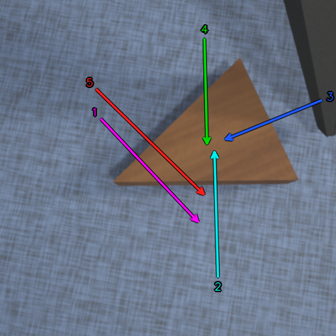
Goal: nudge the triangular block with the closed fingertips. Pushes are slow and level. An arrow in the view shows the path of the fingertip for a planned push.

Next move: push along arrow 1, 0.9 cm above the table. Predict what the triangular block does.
It slides, and turns counterclockwise by about 50° (seen from above).
